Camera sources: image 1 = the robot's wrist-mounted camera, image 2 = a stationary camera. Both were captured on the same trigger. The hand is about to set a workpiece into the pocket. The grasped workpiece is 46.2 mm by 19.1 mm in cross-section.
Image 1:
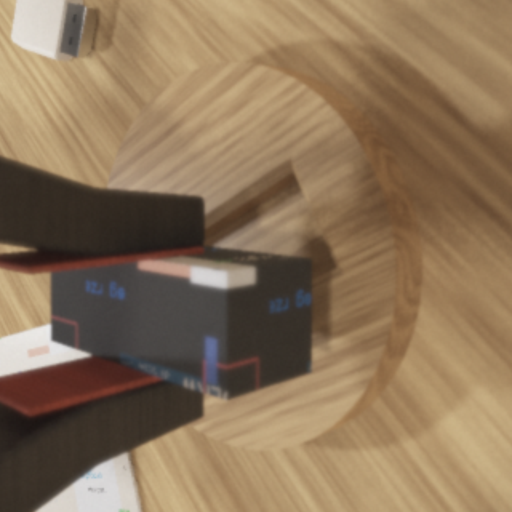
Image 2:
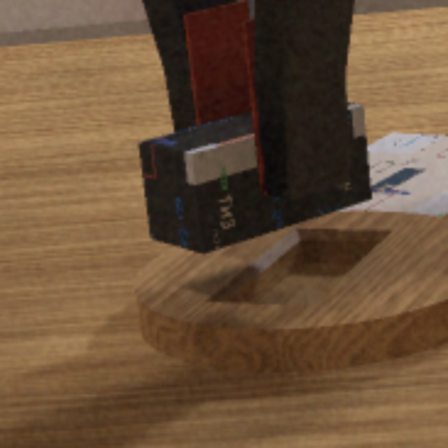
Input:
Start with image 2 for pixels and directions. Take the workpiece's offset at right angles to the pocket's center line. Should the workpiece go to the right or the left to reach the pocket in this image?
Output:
The right
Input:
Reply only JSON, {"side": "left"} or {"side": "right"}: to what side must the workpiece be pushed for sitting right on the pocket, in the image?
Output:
{"side": "right"}
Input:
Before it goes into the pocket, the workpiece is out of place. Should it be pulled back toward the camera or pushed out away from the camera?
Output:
Pushed out
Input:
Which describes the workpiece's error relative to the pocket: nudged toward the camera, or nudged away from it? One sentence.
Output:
It's nudged toward the camera.
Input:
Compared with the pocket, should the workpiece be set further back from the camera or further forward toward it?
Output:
Further back
